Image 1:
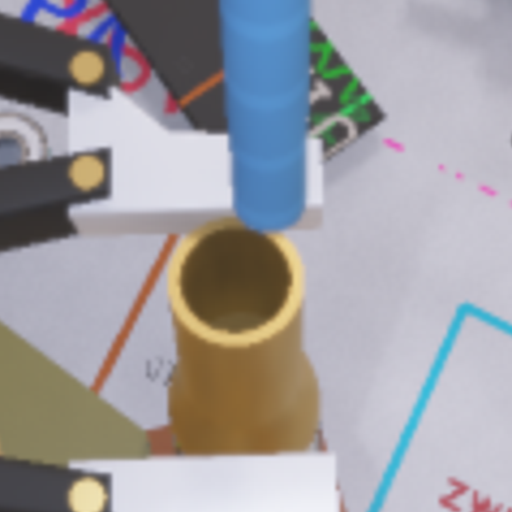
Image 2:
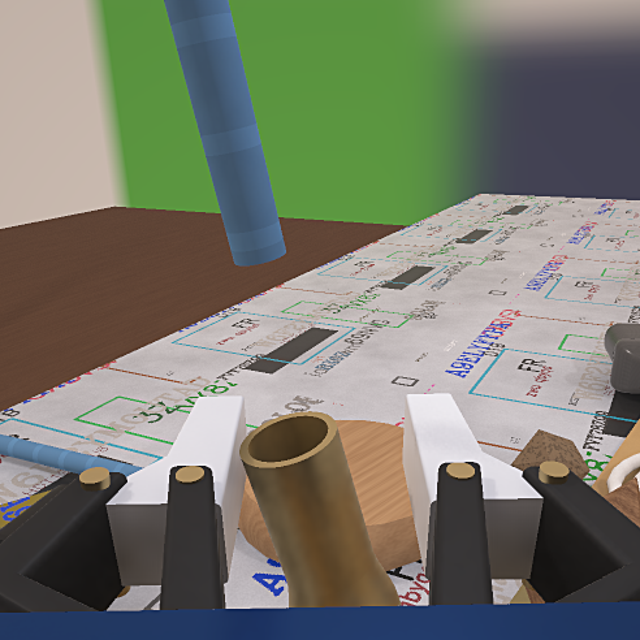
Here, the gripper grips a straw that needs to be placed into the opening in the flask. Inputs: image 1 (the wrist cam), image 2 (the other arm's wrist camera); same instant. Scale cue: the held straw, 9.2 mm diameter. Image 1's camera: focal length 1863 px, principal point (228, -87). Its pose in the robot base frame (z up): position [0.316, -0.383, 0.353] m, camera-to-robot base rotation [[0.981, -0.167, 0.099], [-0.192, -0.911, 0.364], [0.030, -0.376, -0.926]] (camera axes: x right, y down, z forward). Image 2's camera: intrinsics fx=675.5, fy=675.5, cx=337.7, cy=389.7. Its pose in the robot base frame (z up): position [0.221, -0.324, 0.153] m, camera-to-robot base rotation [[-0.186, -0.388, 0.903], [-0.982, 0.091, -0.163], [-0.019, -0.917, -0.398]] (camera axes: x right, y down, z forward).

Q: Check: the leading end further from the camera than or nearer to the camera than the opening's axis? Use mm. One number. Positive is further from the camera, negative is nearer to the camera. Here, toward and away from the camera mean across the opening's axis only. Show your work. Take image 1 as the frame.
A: Image 1: leading end at (269, 197), opening at (235, 279)
Image 2: leading end at (260, 256), opening at (287, 437)
Let g be the gap along the axis, d the offset away from image 1's camera, and s the offset to the right in image 1
s ≈ 4.9 mm
In image 1 it looks 9.5 mm out along the axis: 0.41 g + 0.91 d - 0.02 s = 9.5
In image 2 it looks 31.2 mm out along the axis: 0.88 g + 0.09 d + 0.47 s = 31.2
Solving: g = 33.3 mm, d = -4.5 mm
Final answer: -4.5
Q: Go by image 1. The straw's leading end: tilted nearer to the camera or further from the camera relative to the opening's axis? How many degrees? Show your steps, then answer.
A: Leading end at (269, 197)
30 mm back along its center line: (267, 86)
If it were straight, that would be at (265, 73)
The difference has a component of 13.0 px nearer to the camera
At about 8.02 px/mm, that's 13.0 / 8.02 = 1.6 mm
Its back end leans asin(1.6 / 30) = 3° that way, so its leading end points further from the camera
Final answer: 3° further
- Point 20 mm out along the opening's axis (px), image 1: (231, 215)
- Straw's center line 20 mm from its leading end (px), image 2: (230, 136)
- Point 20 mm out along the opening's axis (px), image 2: (256, 343)
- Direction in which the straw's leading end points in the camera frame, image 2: [0.19, 0.88, 0.44]
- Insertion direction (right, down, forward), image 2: [0.24, 0.86, 0.44]
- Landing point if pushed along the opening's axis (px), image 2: (310, 419)
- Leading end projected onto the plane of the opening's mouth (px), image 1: (272, 307)
